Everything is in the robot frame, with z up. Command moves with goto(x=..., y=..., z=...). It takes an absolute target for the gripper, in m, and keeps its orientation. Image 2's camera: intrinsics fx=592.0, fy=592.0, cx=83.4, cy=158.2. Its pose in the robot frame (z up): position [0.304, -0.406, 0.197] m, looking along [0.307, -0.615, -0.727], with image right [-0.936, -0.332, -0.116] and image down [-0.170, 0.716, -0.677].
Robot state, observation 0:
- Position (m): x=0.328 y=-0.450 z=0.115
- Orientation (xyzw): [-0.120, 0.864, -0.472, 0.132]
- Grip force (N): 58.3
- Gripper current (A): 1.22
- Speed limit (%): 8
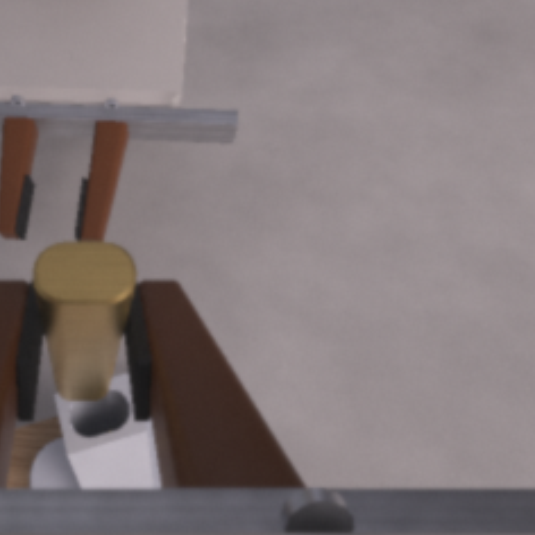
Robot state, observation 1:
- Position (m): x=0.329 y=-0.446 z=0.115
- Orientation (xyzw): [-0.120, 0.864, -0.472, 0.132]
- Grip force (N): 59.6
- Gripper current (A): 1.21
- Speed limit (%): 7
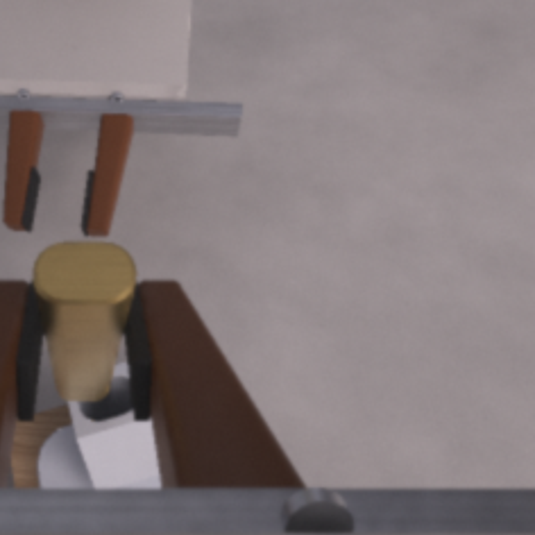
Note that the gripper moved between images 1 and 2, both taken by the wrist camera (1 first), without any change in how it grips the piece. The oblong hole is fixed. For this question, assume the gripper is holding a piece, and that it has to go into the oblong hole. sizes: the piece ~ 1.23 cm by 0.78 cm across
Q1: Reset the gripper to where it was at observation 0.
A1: goto(x=0.328, y=-0.450, z=0.115)
